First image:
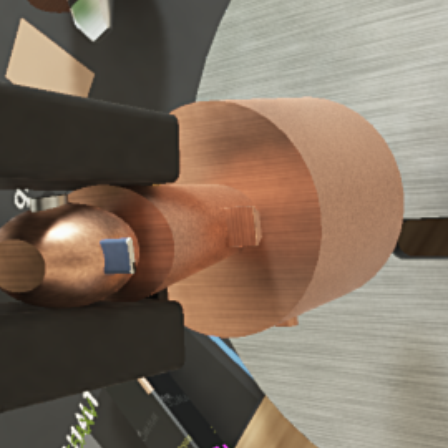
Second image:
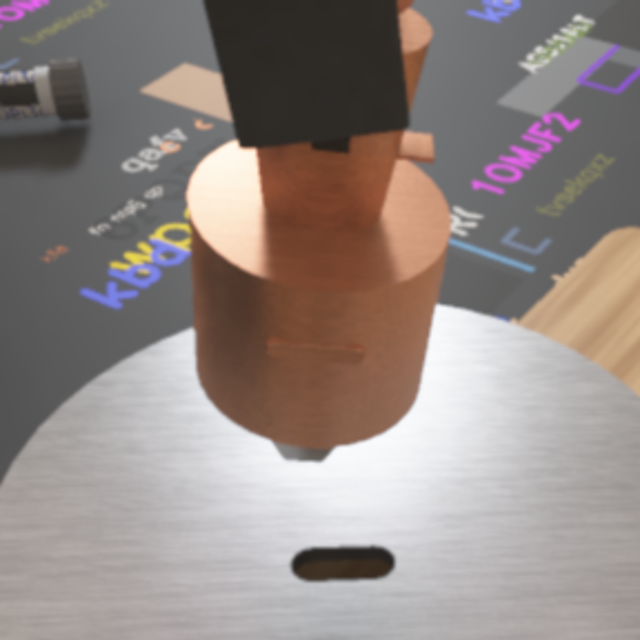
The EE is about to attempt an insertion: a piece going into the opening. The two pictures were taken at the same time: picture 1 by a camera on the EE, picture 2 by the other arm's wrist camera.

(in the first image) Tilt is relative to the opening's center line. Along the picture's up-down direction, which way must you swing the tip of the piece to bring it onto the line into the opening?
Downward

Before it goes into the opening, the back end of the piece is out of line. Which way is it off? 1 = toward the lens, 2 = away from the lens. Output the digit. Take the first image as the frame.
1

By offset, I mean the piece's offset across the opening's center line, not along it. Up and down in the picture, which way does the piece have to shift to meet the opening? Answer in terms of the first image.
Down

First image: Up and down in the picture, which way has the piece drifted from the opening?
Up

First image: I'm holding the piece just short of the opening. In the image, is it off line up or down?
up

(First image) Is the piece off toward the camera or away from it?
away

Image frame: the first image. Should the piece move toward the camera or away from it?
toward

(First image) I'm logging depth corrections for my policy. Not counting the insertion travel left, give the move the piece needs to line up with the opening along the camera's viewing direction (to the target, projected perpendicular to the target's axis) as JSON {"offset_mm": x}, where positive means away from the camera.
{"offset_mm": -5.1}
